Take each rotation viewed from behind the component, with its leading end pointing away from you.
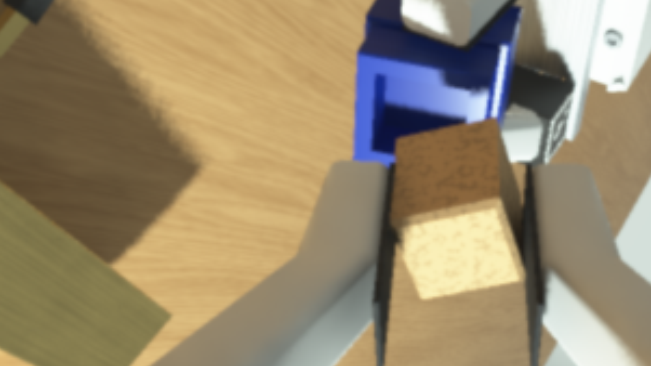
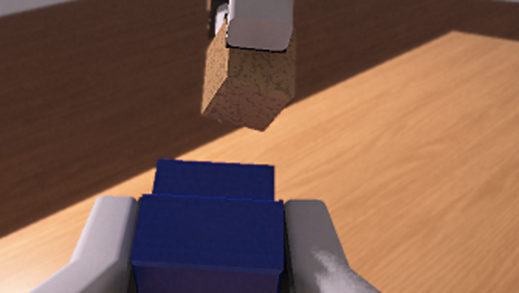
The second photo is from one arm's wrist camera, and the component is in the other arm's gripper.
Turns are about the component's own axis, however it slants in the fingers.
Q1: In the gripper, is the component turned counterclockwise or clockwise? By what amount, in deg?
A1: counterclockwise, 16 degrees
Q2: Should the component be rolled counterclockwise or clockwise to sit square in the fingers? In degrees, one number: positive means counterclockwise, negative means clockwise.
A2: -16
